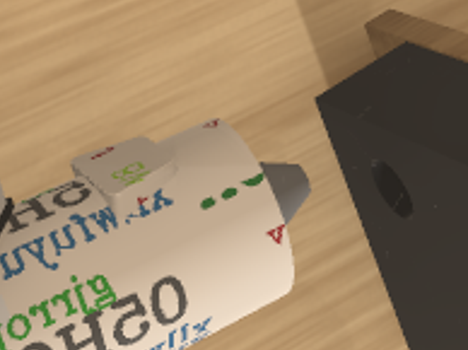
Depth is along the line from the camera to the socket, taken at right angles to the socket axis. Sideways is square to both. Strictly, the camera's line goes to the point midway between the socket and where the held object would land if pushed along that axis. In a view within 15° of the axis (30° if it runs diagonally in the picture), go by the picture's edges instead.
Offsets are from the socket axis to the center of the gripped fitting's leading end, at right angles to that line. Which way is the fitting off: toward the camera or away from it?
Toward the camera, 5.9 mm.
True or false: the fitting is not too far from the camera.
True
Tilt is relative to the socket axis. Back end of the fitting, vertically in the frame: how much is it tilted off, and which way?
7°, up
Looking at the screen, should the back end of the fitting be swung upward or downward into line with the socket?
downward
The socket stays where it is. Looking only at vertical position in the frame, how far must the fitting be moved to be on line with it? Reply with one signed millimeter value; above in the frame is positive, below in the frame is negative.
-6.6 mm
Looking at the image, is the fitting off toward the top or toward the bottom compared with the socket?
It's off toward the top of the image.
